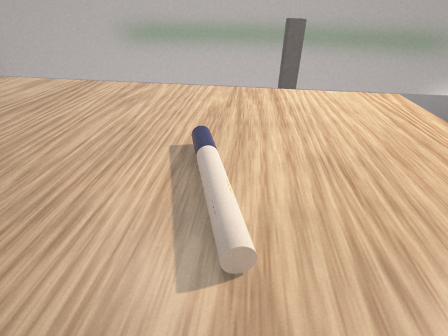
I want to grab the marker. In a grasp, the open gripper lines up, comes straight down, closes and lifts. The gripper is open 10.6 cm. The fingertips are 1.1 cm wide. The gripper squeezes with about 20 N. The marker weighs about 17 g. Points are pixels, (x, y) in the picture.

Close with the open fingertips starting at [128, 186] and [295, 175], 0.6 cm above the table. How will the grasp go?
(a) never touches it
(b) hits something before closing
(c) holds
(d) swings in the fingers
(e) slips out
c
